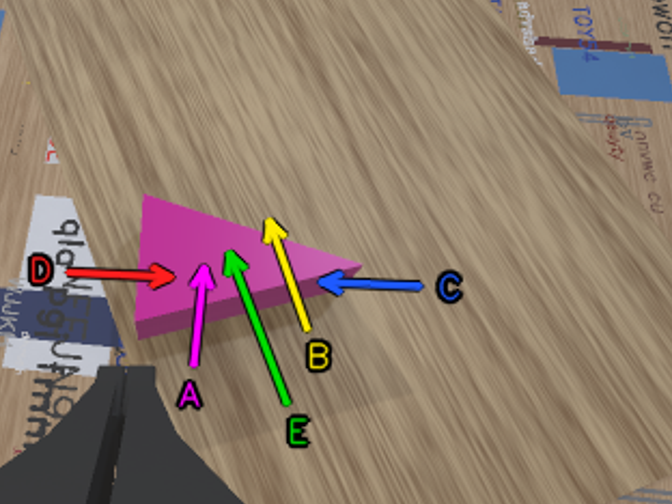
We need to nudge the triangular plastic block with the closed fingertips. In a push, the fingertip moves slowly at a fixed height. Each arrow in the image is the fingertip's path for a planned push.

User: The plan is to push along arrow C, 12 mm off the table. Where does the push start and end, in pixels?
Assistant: From [419, 286] to [322, 282]

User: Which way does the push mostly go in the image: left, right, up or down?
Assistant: left

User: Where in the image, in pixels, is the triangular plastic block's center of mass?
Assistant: [210, 271]

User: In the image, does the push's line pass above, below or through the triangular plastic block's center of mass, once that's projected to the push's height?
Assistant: Through it

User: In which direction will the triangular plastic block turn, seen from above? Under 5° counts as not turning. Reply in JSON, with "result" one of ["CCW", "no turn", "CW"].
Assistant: {"result": "no turn"}
